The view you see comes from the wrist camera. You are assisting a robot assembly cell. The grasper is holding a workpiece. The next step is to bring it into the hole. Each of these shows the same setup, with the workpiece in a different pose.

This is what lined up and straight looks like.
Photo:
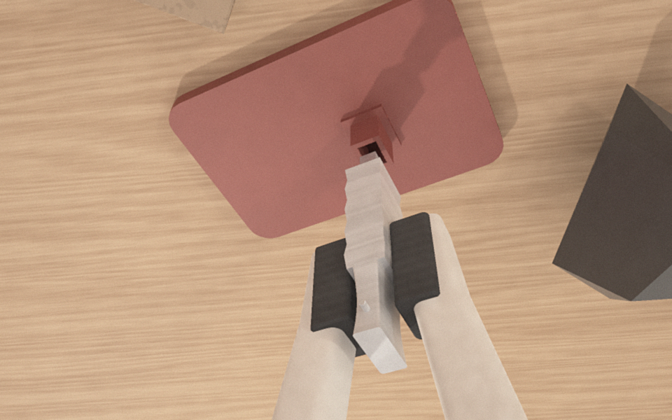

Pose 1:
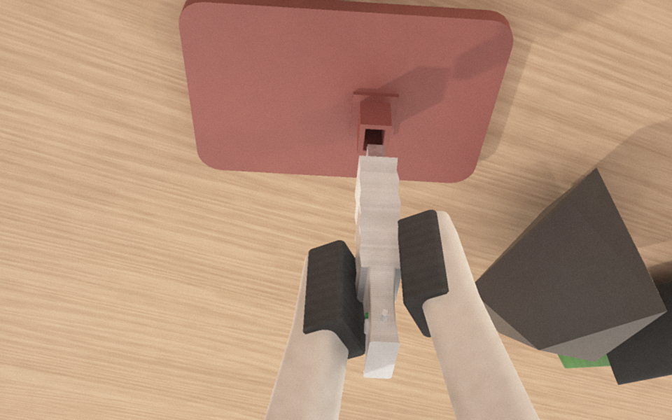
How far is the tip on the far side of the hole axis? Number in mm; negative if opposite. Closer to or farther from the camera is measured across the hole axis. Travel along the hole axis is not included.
0.2
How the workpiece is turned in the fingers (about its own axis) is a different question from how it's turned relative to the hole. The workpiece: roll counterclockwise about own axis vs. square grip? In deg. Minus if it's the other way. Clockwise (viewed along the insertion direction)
-29
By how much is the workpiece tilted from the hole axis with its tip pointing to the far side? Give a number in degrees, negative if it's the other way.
0
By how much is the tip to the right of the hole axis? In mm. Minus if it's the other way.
0.1
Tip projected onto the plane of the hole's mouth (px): (374, 140)
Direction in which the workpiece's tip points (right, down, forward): [0.02, -0.74, 0.68]

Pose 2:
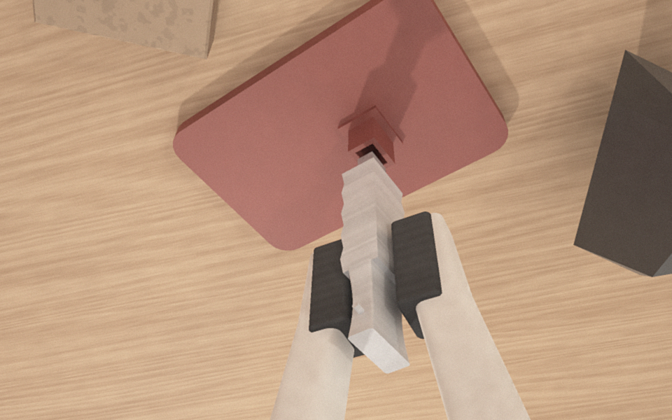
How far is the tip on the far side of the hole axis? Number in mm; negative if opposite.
0.1
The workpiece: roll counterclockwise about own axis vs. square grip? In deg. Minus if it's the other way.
9
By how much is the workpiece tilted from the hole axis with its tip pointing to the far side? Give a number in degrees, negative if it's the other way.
0
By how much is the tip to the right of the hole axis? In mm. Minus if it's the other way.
0.0
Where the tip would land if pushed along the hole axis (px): (371, 158)
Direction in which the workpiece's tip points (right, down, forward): [0.02, -0.66, 0.75]

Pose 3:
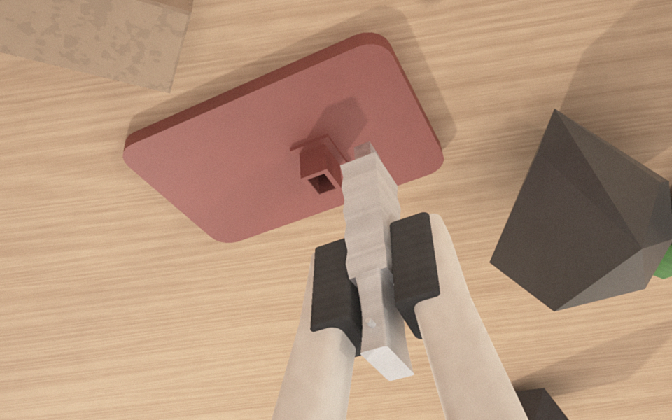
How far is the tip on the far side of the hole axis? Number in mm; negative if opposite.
-16.3
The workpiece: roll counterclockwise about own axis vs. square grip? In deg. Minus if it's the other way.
2
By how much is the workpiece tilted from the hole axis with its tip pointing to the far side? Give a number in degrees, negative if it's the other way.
3
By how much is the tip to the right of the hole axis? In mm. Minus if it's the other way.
12.8
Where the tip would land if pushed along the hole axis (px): (365, 138)
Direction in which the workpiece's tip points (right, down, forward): [-0.04, -0.76, 0.65]
